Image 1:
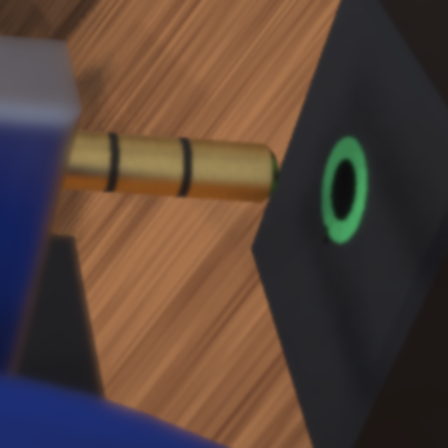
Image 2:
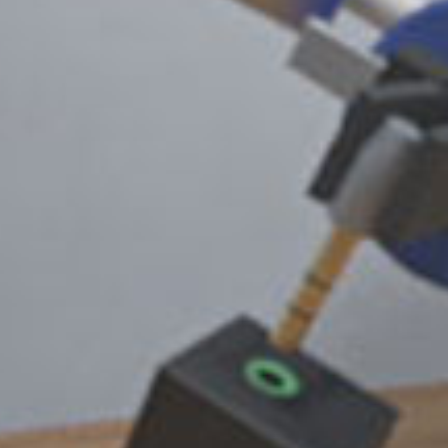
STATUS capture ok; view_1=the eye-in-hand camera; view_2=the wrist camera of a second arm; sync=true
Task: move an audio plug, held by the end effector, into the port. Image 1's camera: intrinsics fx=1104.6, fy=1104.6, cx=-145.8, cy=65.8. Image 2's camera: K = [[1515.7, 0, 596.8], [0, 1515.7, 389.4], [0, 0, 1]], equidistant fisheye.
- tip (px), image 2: (282, 346)
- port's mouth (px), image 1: (343, 189)
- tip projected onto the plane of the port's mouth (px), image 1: (344, 182)
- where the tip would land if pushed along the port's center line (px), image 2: (267, 377)
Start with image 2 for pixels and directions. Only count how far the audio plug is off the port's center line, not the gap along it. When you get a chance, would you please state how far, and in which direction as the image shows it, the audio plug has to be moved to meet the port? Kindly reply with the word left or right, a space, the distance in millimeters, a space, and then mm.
right 0.7 mm
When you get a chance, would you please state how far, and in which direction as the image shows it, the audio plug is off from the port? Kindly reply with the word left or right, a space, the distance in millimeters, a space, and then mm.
left 0.7 mm
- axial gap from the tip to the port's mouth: 7.7 mm
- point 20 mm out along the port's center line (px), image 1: (153, 165)
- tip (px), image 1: (271, 173)
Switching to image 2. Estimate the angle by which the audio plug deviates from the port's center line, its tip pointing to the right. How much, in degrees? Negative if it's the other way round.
-3
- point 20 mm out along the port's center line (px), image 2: (309, 297)
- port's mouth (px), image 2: (271, 378)
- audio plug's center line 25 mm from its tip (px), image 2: (338, 244)
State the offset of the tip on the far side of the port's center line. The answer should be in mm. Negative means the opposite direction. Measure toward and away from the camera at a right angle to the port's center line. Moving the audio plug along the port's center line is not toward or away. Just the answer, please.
-0.1
